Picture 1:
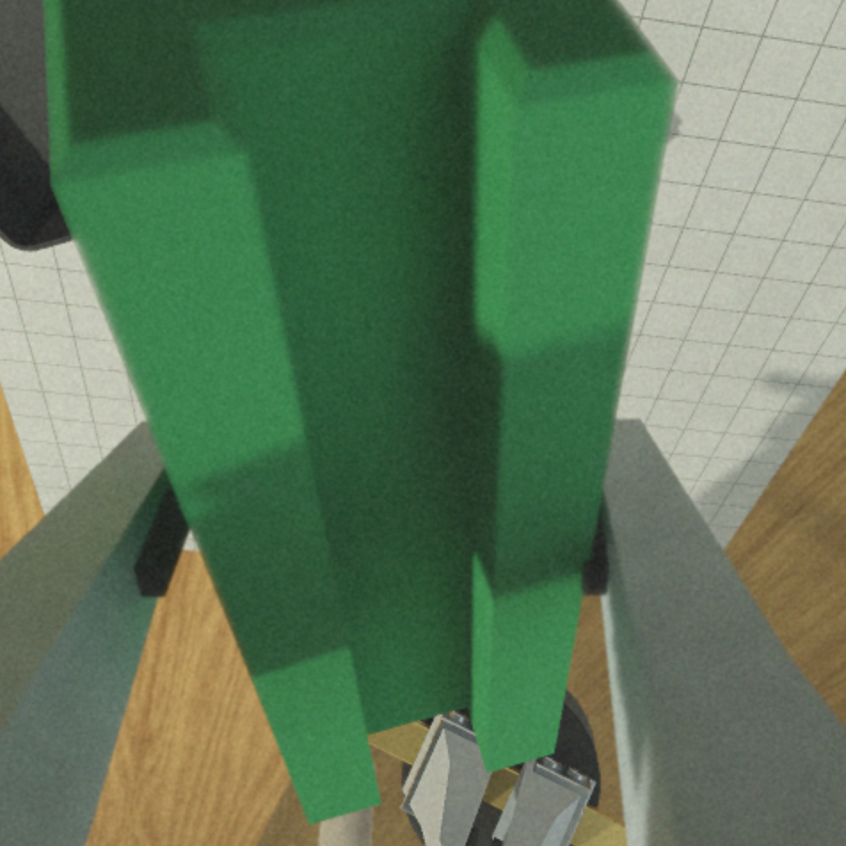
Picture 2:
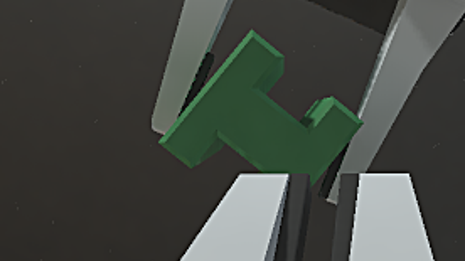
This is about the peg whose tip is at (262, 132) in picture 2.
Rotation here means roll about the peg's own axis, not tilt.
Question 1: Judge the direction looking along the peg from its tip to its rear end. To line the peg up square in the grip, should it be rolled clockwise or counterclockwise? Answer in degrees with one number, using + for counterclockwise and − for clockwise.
+17

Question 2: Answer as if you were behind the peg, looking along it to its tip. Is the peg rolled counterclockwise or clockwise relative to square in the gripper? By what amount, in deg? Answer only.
17 degrees counterclockwise
